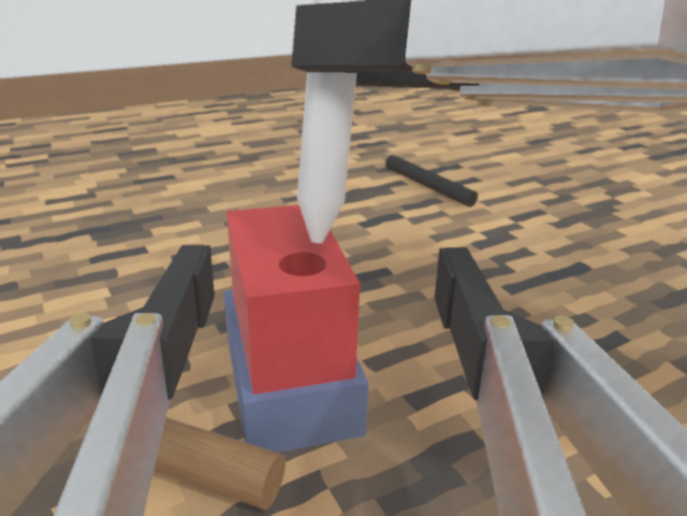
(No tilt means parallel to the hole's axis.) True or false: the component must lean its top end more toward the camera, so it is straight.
True
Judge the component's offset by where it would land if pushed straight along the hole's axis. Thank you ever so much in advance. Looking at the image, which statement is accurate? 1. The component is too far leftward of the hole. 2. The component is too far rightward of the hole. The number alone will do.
2
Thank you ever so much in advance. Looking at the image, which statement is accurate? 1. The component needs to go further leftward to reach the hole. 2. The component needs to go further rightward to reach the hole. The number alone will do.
1
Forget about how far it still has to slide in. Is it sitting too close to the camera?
Yes
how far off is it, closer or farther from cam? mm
closer, 2.6 mm
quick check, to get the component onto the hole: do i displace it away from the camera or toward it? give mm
away from the camera, 2.6 mm
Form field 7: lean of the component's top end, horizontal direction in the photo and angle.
Right, 5°
